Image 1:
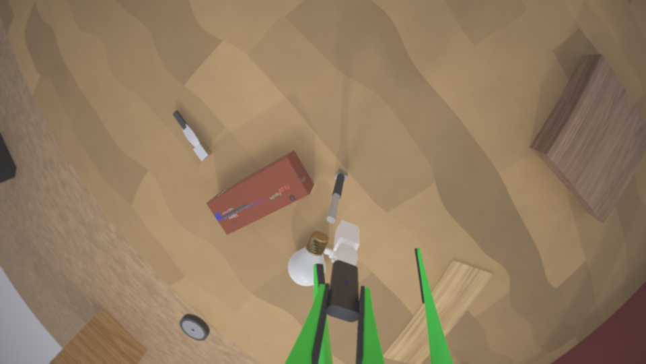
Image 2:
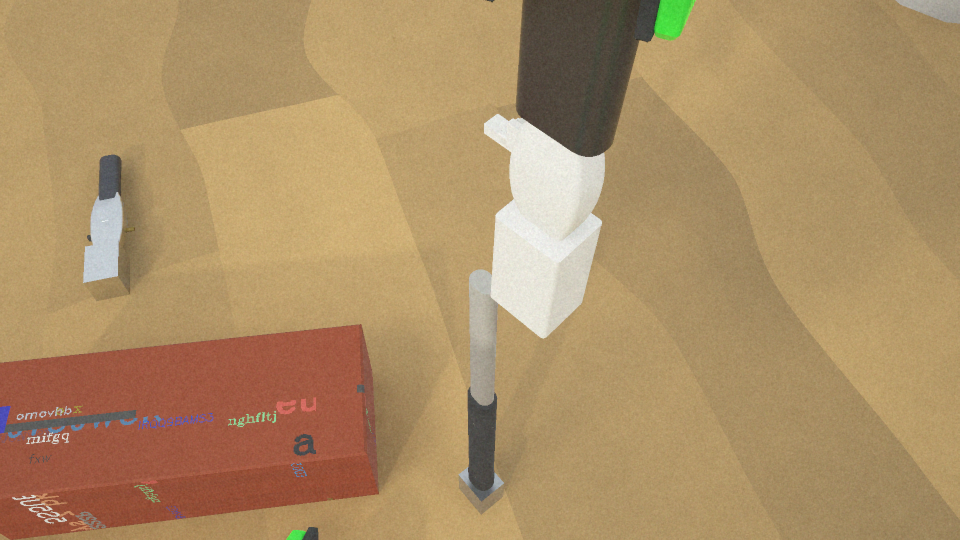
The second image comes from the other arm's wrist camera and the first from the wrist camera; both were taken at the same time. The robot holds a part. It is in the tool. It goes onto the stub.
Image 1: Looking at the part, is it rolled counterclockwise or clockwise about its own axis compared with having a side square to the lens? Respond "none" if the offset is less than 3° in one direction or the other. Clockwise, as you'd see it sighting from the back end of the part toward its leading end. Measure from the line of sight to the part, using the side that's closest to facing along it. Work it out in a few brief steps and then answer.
Across its leading end, its midline runs from [338, 226] to [355, 232]
Square to the camera, that would run from [337, 229] to [356, 229]
So it's rolled about 21° clockwise
Answer: clockwise

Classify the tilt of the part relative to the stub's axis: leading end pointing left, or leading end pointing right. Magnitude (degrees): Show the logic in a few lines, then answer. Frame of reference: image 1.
Leading end at [347, 229]
50 mm back along its center line: [344, 285]
If it were straight, that would be at [340, 282]
The difference has a component of 3.9 px right
At about 2.37 px/mm, that's 3.9 / 2.37 = 1.6 mm
Its back end leans asin(1.6 / 50) = 2° that way, so its leading end points left
Answer: 2° left

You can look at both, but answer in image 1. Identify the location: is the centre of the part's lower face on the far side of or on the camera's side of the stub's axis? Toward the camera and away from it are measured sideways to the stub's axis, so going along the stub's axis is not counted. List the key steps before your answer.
Image 1: leading end at [347, 229], stub at [330, 219]
Image 2: leading end at [536, 299], stub at [483, 281]
Let g be the gap along the axis, d the offset away from image 1's camera, and s the offset to the right in image 1
s ≈ 10.1 mm
In image 1 it looks 3.3 mm out along the axis: 0.44 g + 0.9 d - 0.06 s = 3.3
In image 2 it looks -2.5 mm out along the axis: 0.58 g - 0.72 d - 0.39 s = -2.5
Solving: g = 4.9 mm, d = 1.9 mm
Answer: far side

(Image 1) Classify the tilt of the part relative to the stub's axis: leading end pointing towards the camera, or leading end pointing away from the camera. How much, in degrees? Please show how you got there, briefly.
Leading end at [347, 229]
50 mm back along its center line: [344, 285]
If it were straight, that would be at [340, 282]
The difference has a component of 1.7 px away from the camera
At about 1.85 px/mm, that's 1.7 / 1.85 = 0.9 mm
Its back end leans asin(0.9 / 50) = 1° that way, so its leading end points towards the camera
Answer: 1° towards

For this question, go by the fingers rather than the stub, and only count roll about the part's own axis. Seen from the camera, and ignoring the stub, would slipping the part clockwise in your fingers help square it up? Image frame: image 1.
No

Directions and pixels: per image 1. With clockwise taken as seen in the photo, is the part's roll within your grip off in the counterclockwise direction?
No

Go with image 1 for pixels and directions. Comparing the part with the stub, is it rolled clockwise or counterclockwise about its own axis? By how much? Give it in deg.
7° counterclockwise
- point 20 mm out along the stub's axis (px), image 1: [327, 236]
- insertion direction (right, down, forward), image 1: [0.12, -0.30, 0.94]
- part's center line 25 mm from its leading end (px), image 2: [552, 192]
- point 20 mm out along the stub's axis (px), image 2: [484, 199]
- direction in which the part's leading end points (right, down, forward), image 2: [-0.02, 0.56, 0.83]
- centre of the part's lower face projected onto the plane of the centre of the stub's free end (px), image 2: [534, 317]
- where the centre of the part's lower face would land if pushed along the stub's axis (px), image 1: [347, 225]
